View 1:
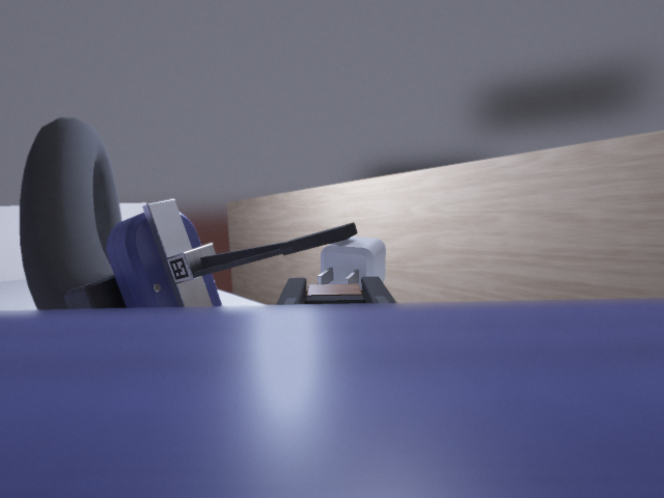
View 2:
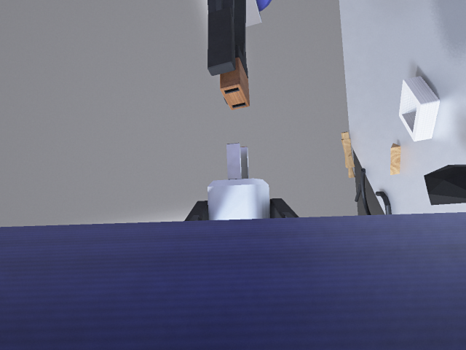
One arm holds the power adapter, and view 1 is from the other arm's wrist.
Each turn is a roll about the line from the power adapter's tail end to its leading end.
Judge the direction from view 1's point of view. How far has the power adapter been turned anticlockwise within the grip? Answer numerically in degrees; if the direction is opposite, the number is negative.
-18.3

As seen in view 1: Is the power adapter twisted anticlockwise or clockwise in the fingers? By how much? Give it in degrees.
Clockwise, 18.3°
